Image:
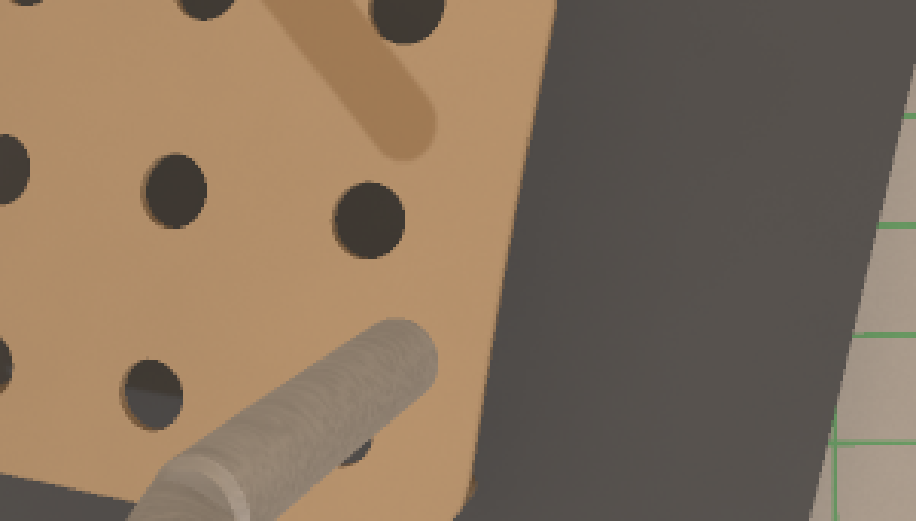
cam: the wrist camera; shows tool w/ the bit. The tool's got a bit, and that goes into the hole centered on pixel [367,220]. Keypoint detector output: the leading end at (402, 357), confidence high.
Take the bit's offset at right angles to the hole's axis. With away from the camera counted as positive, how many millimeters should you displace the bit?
11.6 mm
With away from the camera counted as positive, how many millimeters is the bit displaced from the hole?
-11.6 mm
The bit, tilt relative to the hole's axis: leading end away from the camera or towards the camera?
Towards
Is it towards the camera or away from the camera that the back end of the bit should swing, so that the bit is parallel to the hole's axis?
Towards
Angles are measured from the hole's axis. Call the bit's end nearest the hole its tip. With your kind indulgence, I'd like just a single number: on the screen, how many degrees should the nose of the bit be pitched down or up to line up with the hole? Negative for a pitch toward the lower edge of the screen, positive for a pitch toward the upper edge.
-4°
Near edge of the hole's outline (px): (403, 207)
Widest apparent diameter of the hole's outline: 78 px
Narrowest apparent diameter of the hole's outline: 74 px
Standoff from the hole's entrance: 41.2 mm
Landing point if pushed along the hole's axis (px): (482, 310)
